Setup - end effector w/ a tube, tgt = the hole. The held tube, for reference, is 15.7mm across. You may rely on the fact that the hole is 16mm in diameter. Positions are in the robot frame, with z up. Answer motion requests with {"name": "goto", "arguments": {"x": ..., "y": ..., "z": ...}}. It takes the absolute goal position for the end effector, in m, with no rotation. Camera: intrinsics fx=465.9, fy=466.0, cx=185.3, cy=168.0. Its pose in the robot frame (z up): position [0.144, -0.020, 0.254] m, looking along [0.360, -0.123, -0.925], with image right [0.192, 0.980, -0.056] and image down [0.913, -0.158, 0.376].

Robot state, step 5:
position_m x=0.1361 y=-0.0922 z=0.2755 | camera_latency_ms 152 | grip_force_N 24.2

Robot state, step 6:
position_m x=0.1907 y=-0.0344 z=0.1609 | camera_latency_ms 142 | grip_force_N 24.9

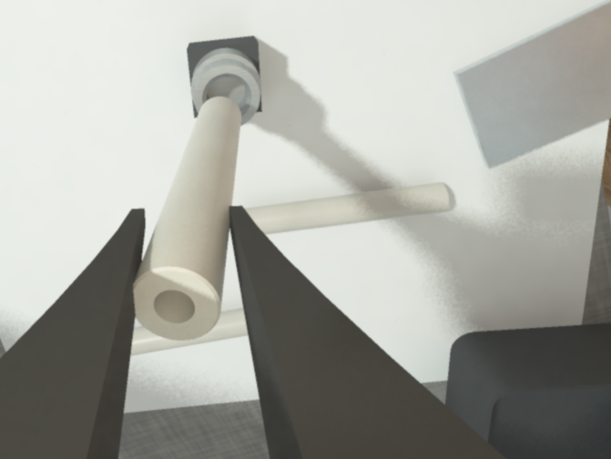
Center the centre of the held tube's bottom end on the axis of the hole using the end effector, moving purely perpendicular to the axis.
{"name": "goto", "arguments": {"x": 0.1871, "y": -0.0309, "z": 0.1609}}
